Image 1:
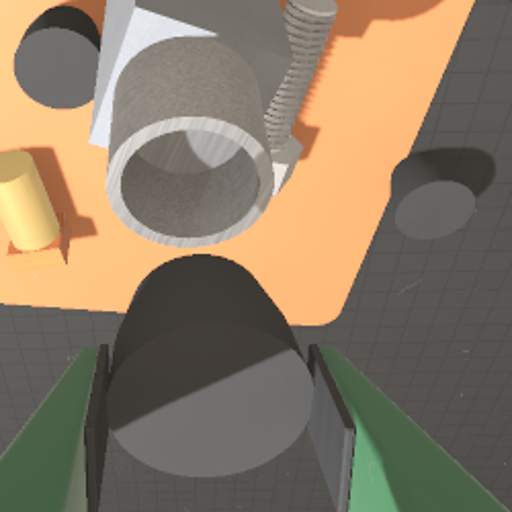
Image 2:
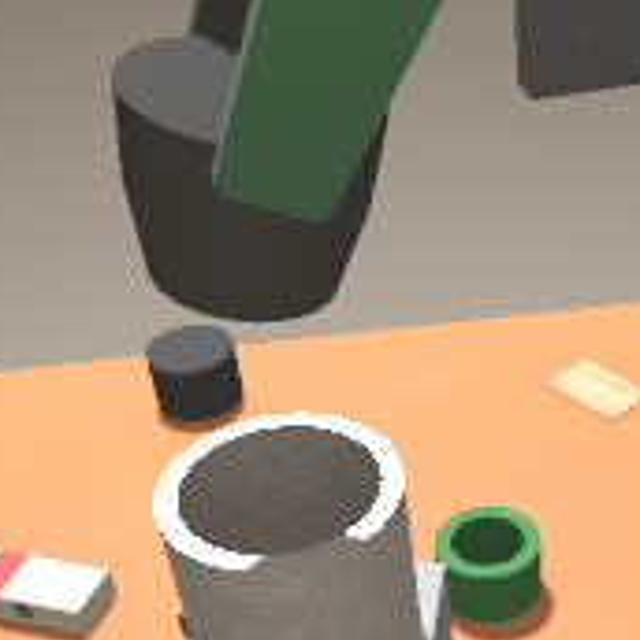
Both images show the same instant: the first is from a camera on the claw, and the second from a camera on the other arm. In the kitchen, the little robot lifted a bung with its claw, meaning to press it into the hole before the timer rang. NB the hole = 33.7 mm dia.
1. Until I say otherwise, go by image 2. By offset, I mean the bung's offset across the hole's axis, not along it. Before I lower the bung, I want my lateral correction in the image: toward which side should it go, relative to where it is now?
The left.

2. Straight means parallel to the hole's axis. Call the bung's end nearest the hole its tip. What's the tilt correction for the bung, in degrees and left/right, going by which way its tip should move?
12° right

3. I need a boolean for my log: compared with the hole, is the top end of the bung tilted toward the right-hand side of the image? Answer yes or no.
yes
